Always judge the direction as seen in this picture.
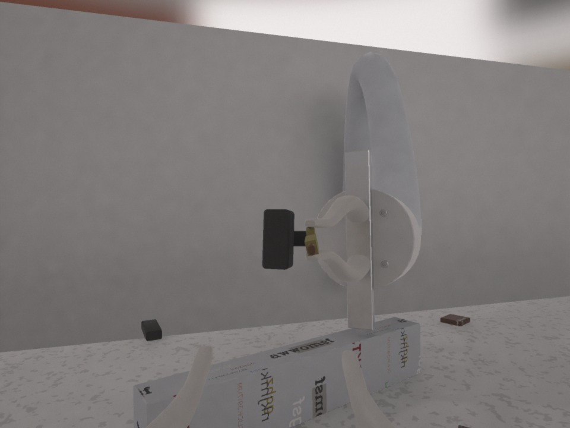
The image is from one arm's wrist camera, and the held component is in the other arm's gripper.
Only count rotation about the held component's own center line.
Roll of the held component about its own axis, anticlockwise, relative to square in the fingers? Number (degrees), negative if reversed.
+12
